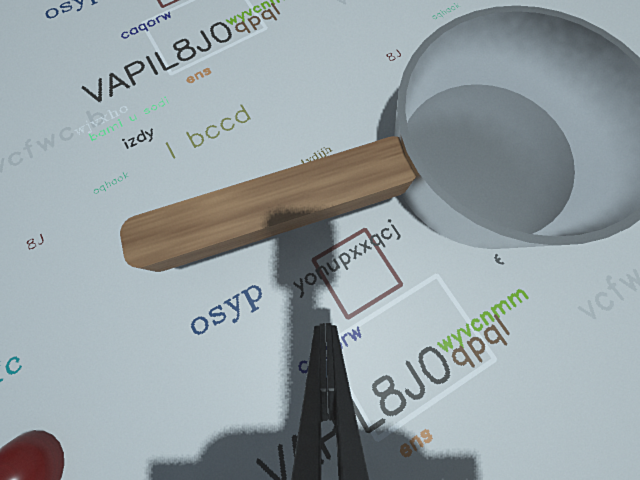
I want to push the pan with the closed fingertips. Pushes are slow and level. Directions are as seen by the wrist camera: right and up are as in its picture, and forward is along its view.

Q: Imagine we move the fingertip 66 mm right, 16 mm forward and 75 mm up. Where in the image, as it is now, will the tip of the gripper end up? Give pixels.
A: (472, 156)

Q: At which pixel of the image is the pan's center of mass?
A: (477, 152)

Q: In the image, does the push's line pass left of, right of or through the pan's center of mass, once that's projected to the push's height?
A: Through it

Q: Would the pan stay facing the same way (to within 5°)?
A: Yes.
